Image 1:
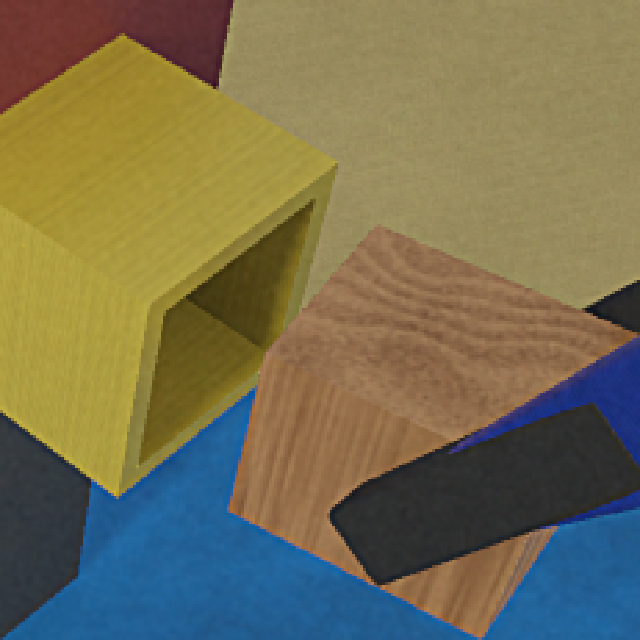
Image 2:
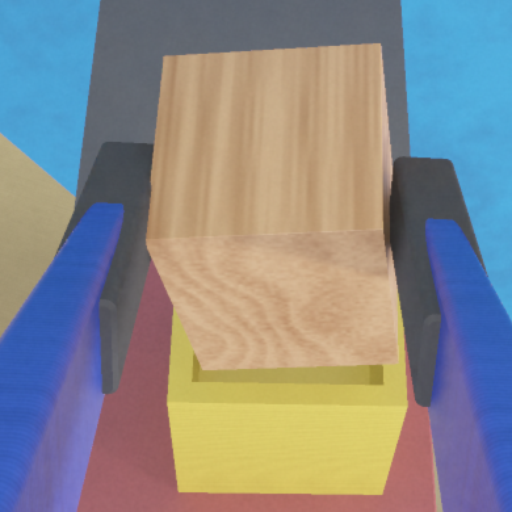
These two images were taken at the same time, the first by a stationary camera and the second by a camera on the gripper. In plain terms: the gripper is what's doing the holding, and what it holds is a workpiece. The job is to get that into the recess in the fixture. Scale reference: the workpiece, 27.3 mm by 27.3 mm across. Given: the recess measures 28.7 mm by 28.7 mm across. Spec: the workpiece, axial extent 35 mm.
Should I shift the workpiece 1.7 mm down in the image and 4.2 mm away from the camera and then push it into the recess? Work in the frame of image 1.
Not yet. Swing the workpiece's back end 8 deg down in the image and 5 deg towards the camera, pivoting on its leading end. Then make that move, and slide it straight in.
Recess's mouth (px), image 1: [224, 336]
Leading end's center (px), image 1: [300, 370]
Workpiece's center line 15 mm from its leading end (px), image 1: [411, 422]
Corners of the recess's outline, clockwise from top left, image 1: [164, 311], [316, 196], [274, 357], [137, 467]
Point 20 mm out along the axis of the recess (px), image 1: [348, 419]
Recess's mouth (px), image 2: [288, 300]
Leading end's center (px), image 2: [302, 282]
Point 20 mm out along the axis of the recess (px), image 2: [293, 228]
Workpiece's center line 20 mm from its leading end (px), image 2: [283, 205]
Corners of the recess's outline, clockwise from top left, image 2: [200, 222], [377, 227], [383, 385], [191, 381]
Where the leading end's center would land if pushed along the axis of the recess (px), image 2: [298, 324]
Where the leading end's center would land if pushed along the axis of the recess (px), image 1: [221, 318]
